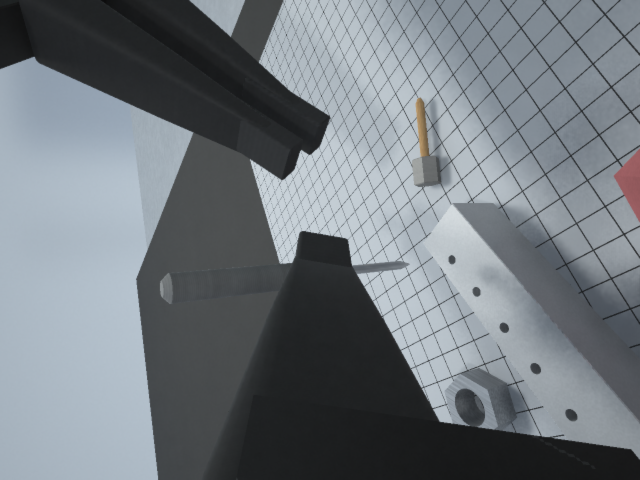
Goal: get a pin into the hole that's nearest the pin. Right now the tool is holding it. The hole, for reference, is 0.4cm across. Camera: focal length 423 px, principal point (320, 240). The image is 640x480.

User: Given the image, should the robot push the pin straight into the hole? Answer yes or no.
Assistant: Yes. It's lined up and straight, so push it straight in.

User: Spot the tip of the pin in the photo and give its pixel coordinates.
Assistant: (409, 264)

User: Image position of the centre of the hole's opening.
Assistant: (451, 259)

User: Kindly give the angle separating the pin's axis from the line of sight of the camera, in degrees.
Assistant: 47

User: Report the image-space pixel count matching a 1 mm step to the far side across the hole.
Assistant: 1.9

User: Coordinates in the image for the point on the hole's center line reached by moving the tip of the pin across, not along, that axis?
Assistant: (409, 264)

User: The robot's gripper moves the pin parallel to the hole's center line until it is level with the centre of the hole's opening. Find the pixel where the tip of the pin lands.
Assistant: (452, 259)

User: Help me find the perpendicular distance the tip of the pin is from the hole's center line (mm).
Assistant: 0.1
